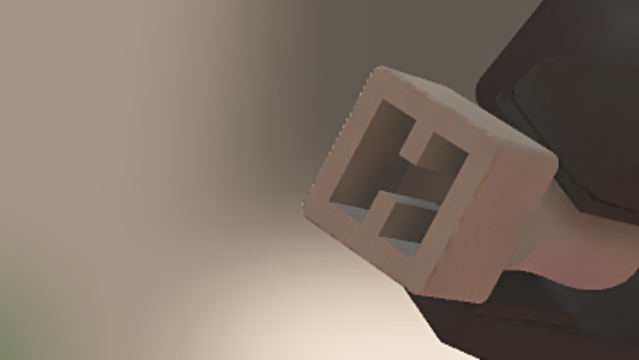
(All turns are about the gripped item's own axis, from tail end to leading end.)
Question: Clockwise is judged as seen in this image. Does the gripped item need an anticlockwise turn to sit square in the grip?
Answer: No
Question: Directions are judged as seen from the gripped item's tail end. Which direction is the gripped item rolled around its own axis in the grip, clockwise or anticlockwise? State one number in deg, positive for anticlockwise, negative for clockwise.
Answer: -19
